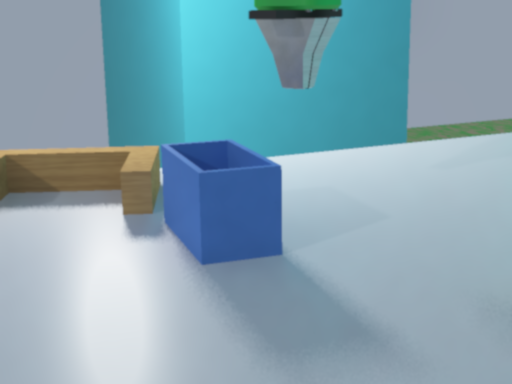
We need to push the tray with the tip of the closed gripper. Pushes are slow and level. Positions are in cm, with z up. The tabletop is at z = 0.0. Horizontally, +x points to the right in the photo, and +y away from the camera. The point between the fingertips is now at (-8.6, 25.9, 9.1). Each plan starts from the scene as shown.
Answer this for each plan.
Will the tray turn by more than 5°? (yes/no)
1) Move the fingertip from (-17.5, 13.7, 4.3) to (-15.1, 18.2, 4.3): yes
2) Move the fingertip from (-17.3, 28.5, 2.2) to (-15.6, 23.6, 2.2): no
